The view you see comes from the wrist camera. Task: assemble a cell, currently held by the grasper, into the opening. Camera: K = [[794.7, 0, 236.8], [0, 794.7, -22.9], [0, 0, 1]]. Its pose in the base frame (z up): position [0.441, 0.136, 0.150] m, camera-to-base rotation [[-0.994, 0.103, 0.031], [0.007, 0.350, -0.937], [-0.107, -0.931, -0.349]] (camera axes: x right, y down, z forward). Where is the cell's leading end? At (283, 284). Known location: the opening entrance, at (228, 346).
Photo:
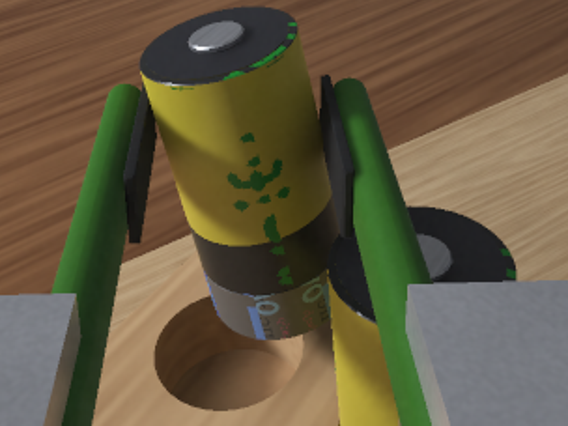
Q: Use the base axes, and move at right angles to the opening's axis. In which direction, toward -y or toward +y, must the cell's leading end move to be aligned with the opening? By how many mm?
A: 2.0 mm +y
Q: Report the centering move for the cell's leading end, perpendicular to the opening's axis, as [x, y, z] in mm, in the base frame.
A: [11.3, 2.0, 0.0]
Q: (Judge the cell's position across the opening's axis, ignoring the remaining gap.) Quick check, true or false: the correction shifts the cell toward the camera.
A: True
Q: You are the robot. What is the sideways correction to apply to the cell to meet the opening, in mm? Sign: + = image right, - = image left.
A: -11.4 mm
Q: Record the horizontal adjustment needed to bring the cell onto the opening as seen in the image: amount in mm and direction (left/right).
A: 11.4 mm left
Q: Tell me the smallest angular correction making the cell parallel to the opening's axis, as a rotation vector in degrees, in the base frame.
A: [0, -7, 0]
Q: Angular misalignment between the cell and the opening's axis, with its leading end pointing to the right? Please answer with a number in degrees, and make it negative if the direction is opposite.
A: 7
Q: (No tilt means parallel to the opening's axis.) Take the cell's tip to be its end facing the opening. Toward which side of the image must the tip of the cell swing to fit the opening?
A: Left
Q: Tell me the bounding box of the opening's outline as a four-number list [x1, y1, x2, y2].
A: [154, 292, 302, 410]
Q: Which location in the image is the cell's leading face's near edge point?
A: (293, 339)
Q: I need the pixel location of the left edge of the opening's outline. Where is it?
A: (153, 356)
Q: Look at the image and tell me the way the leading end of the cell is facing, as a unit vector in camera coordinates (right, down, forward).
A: [0.23, 0.91, 0.35]
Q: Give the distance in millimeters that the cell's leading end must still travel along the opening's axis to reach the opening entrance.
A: 11.3 mm
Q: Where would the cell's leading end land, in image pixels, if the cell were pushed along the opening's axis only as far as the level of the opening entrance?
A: (288, 332)
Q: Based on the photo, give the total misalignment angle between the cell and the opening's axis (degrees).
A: 7
